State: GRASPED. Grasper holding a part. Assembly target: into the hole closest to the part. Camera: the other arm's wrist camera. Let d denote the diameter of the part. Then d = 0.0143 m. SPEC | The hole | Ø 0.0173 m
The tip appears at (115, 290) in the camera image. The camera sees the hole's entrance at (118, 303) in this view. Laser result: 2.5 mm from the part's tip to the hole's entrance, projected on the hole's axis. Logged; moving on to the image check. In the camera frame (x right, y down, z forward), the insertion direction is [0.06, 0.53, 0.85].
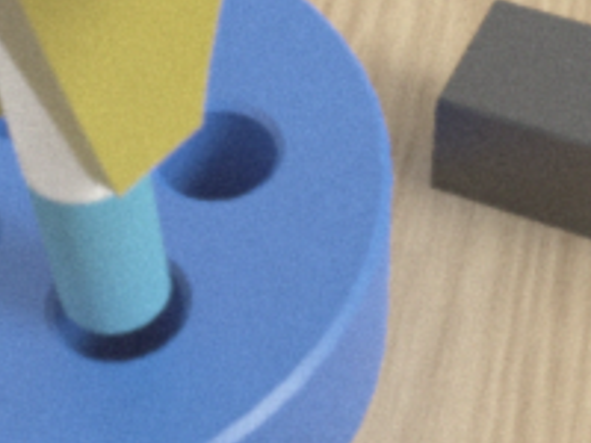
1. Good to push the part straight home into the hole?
Yes. It's lined up and straight, so push it straight in.
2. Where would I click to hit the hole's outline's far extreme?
(106, 253)
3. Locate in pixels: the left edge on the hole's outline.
(53, 318)
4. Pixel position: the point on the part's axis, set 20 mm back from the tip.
(90, 186)
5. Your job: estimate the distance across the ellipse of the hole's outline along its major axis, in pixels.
132 px
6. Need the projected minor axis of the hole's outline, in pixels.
104 px
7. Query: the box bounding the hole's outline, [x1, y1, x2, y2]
[53, 251, 183, 357]
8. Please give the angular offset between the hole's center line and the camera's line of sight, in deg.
38.0°
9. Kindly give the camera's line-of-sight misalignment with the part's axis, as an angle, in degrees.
38.5°
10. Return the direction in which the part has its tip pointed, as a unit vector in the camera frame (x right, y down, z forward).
[0.05, 0.53, 0.85]
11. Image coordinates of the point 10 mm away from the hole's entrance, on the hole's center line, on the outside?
(106, 255)
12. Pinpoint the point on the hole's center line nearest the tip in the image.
(115, 291)
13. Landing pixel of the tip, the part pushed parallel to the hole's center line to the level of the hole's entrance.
(118, 301)
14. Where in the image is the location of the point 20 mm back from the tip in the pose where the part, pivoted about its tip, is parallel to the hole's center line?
(90, 186)
